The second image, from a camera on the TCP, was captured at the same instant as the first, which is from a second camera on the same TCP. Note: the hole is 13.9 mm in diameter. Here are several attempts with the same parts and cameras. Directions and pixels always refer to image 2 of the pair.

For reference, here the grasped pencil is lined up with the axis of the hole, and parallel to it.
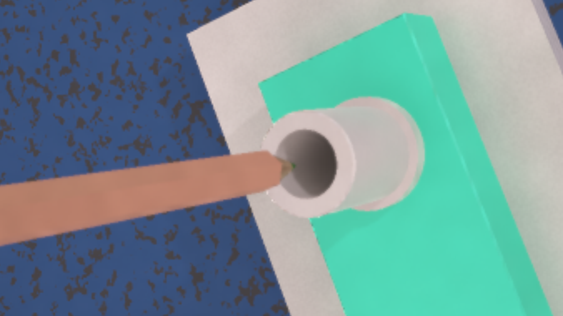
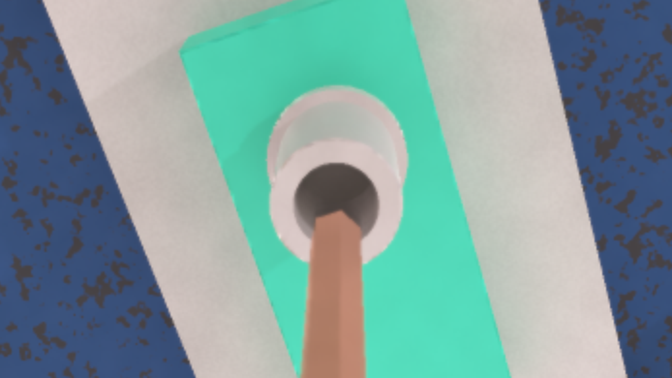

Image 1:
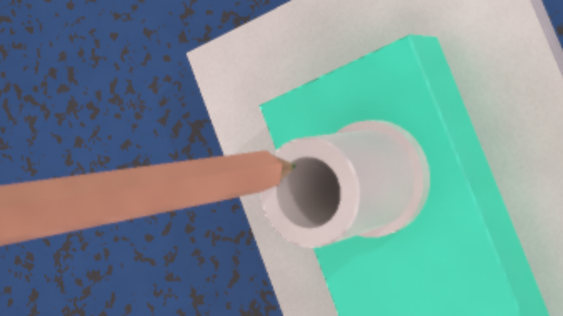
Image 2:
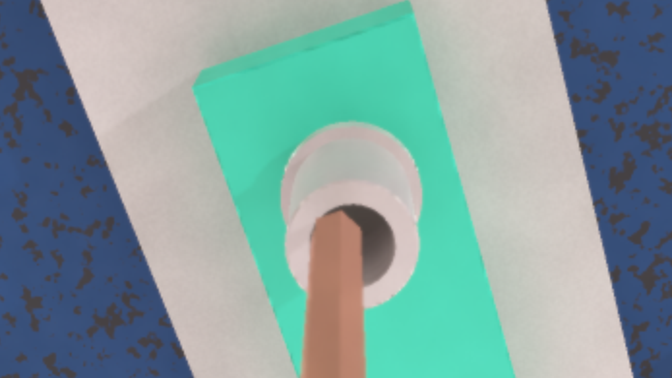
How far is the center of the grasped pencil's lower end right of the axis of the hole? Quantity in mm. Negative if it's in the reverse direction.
-2.6
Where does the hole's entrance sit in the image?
[352, 247]
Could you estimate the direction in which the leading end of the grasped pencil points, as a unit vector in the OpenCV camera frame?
[0.00, -0.48, 0.88]

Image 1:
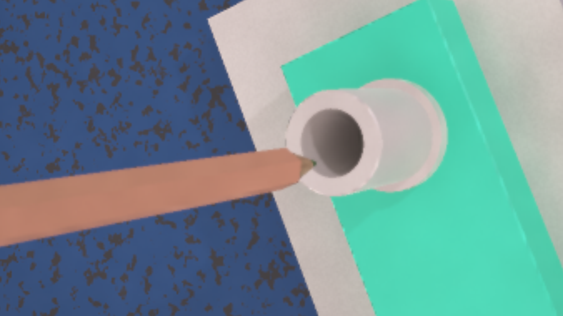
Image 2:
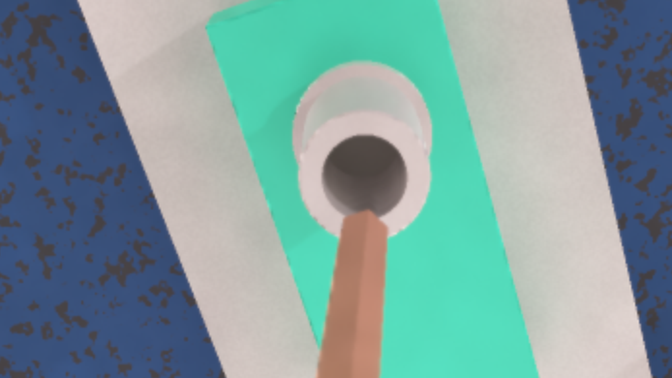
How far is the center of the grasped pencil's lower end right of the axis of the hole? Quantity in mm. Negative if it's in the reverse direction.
0.1
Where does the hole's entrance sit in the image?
[364, 178]
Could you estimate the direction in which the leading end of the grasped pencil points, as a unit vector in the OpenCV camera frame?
[0.05, -0.48, 0.88]

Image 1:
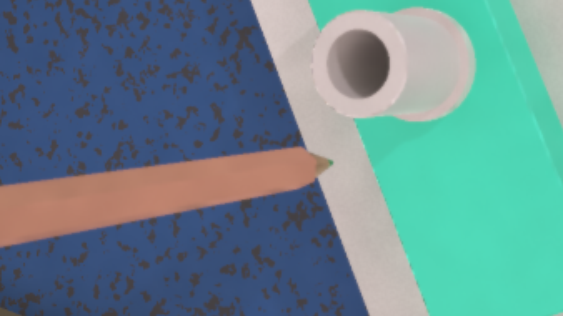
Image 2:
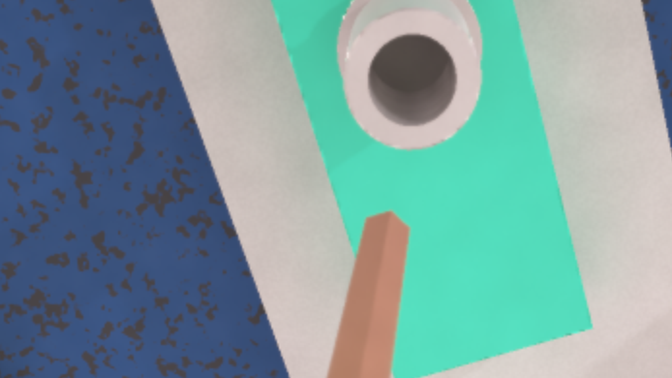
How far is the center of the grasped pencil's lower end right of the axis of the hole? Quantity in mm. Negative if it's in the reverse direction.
-3.3
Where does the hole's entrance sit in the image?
[412, 80]
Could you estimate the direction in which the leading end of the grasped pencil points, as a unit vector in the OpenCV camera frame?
[0.08, -0.48, 0.88]
